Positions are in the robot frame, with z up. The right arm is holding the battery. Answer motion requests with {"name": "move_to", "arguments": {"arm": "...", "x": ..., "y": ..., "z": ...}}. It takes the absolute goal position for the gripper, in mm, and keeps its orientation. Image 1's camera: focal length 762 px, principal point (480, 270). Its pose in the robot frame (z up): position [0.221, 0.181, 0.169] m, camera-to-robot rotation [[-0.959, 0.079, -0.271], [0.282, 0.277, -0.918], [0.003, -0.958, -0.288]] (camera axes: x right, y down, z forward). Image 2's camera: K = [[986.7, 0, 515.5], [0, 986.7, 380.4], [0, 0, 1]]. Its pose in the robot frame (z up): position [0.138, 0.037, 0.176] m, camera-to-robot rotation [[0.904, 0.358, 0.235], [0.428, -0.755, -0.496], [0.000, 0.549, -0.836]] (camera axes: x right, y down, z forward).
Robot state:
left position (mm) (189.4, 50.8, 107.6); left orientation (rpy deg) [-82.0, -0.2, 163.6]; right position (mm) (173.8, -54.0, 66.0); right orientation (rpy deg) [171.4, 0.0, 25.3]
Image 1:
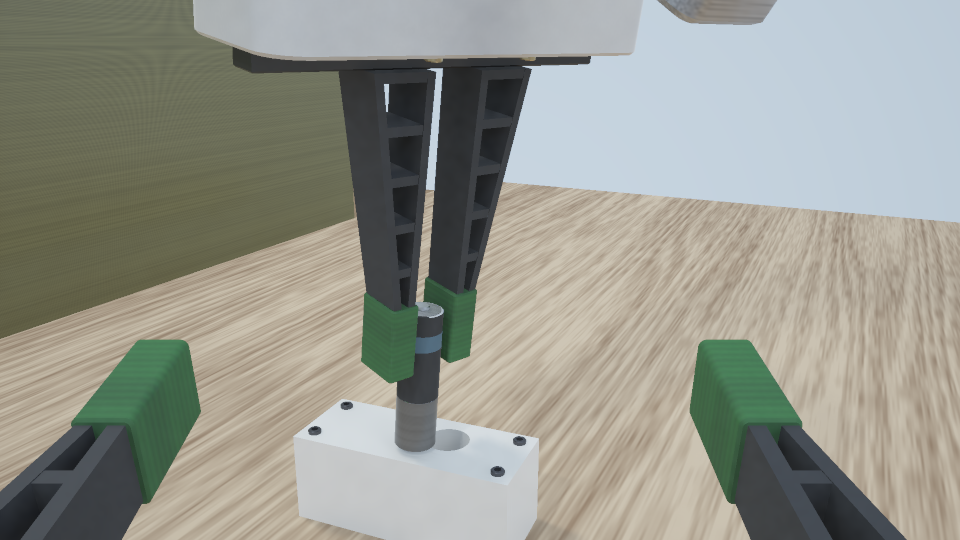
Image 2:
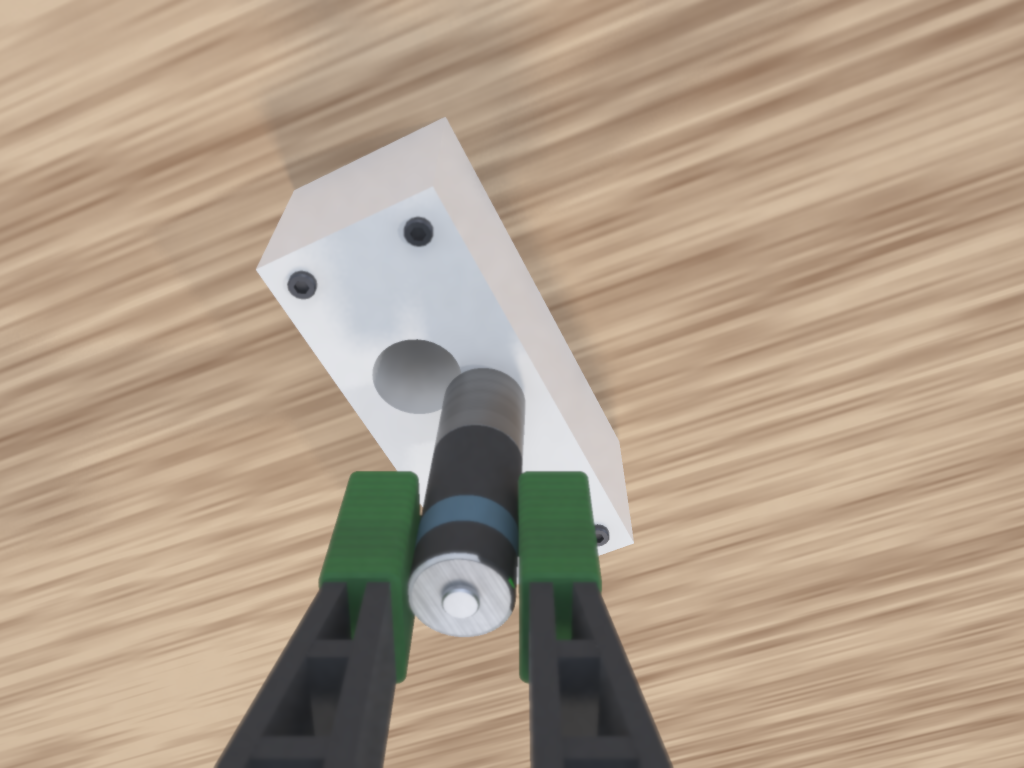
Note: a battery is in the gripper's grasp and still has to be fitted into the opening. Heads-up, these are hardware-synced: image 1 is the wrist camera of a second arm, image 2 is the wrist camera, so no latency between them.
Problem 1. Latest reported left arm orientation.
[-82.0, -0.2, 163.6]
